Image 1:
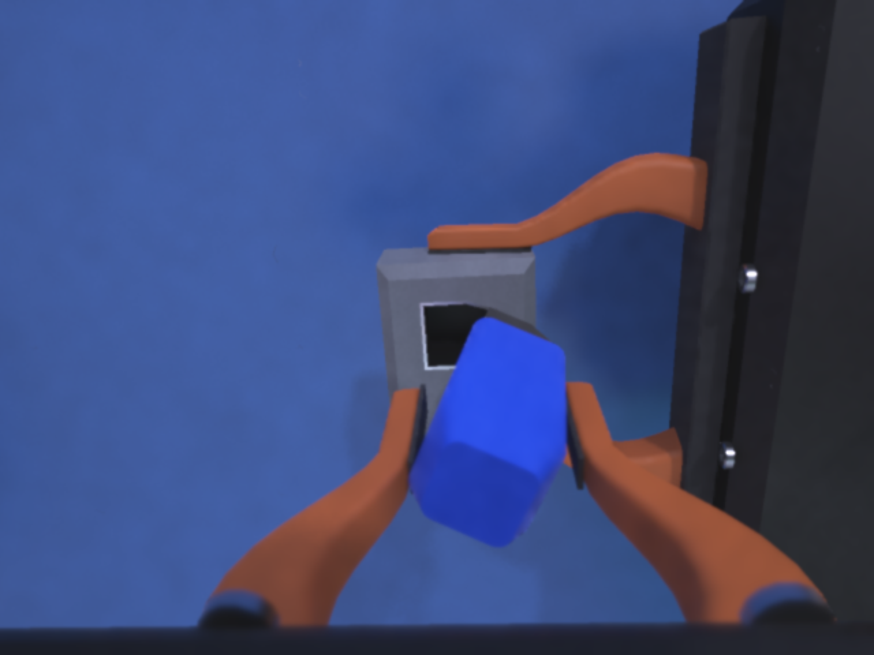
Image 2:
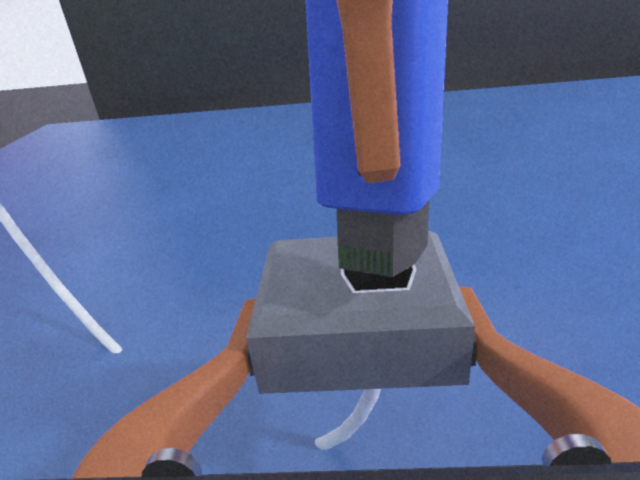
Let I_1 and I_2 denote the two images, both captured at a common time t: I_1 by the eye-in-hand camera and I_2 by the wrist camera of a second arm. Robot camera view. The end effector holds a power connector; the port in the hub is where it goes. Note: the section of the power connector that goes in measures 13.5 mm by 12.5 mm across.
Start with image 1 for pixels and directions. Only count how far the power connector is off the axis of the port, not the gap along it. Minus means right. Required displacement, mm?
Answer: 9.2 mm
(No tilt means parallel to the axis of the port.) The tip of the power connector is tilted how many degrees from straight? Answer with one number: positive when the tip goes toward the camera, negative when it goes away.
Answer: -3°
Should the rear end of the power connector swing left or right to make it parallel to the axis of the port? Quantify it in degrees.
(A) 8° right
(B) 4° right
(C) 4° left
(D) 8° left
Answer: A
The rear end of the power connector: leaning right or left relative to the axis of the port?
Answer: Left
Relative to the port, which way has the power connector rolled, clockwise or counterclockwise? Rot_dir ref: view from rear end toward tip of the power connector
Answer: Clockwise
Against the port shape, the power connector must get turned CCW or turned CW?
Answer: CCW
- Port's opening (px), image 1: [460, 335]
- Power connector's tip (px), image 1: [510, 350]
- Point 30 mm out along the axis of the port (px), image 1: [459, 406]
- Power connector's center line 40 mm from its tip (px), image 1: [485, 464]
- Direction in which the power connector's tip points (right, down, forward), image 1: [0.19, -0.31, 0.93]
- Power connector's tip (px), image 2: [379, 256]
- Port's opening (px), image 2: [377, 267]
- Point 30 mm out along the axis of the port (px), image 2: [372, 109]
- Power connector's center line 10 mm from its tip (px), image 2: [379, 197]
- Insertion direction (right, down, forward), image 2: [0.09, 0.86, 0.49]
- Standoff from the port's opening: 0.0083 m
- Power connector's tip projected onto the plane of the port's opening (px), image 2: [381, 297]
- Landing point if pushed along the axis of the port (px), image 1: [507, 334]
